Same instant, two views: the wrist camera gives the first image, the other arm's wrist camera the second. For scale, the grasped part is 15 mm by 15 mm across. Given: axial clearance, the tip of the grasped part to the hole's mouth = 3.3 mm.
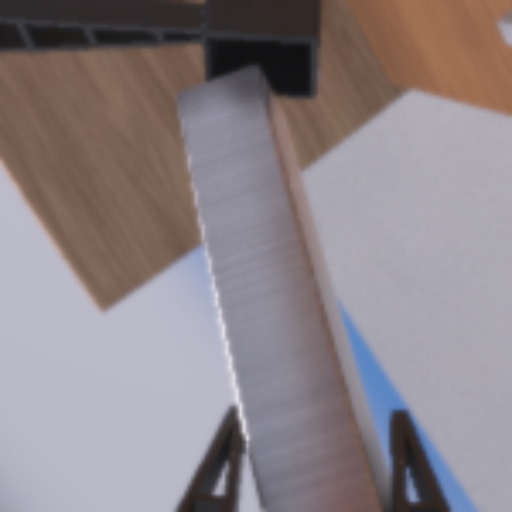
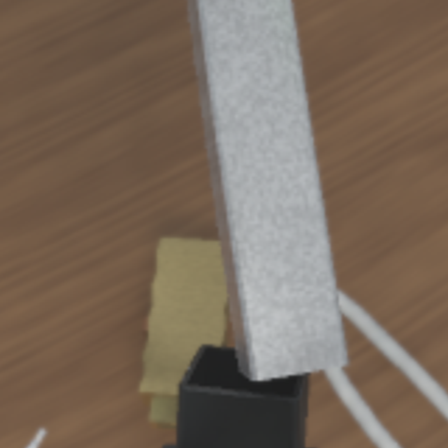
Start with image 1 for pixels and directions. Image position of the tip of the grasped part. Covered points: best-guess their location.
[231, 107]

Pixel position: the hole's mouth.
[260, 68]

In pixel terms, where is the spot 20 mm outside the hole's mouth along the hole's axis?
[252, 172]

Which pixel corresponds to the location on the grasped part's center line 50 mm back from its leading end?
[288, 343]

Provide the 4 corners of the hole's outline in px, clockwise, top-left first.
[208, 38], [310, 43], [310, 96], [213, 91]

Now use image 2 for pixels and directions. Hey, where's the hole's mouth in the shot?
[247, 370]

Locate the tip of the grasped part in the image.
[292, 368]

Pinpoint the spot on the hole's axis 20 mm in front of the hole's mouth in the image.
[253, 256]

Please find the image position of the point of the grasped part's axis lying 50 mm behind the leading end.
[246, 61]

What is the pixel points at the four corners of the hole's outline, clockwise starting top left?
[206, 346], [303, 355], [292, 395], [186, 384]

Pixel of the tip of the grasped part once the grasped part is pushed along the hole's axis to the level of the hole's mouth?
[291, 386]

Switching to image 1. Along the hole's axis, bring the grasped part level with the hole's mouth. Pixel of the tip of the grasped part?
[233, 90]

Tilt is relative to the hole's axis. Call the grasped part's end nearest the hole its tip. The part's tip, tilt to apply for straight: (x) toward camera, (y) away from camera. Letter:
x

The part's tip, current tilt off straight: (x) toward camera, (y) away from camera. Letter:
y

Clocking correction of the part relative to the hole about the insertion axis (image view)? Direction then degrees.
CW 18 deg

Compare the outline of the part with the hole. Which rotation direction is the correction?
Clockwise

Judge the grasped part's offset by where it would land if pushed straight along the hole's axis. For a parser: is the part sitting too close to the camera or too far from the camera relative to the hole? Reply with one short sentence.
It is too far from the camera.

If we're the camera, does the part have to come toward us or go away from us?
toward us

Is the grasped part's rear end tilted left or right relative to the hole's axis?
Right

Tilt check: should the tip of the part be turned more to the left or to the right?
right

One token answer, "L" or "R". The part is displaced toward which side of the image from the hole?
L

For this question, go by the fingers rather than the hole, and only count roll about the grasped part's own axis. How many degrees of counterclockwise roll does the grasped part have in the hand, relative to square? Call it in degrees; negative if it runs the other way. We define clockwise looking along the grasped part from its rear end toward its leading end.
19
